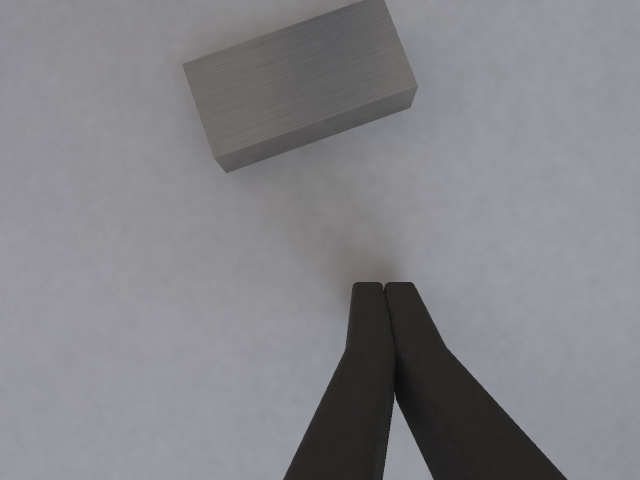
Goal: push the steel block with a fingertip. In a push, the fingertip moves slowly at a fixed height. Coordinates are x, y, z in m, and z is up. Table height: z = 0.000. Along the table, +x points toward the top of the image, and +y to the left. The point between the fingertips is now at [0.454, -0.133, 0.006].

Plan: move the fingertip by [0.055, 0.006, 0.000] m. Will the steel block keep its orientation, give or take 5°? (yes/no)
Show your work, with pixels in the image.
The push goes from [383, 307] to [355, 71].
In the image, it goes mostly up.
The center of mass is at [301, 86].
The push's line passes right of the center of mass.
Pushing up, right of the center of mass, turns it counterclockwise.
Answer: no
